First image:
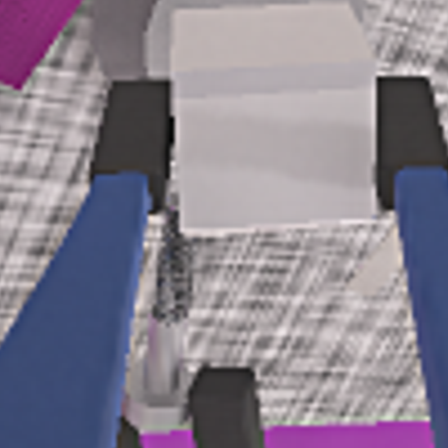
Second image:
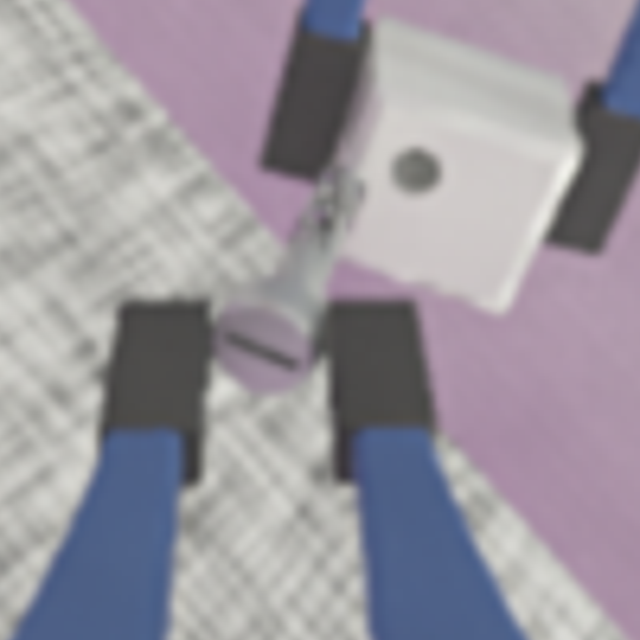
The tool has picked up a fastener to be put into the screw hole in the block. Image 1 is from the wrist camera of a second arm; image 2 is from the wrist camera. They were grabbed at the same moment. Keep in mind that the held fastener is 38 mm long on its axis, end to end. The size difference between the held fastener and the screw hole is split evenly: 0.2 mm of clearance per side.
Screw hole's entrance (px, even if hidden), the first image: (239,207)
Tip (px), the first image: (185,199)
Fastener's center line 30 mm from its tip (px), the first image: (162,367)
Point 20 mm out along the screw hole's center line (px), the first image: (244,328)
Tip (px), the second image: (344,185)
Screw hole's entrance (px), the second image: (415,172)
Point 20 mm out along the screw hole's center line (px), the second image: (416,253)
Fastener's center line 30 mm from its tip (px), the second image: (281,310)
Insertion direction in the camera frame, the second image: [0.07, -0.45, 0.89]
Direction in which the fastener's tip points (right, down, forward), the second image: [0.24, -0.43, 0.87]
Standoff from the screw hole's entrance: 1 mm
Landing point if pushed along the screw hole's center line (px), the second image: (344,183)
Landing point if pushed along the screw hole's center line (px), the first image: (185,195)
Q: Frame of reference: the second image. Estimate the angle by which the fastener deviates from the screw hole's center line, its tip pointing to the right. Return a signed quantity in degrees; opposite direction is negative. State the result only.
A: 10
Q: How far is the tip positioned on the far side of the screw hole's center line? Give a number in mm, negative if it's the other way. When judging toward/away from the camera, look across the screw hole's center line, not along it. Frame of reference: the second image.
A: 2
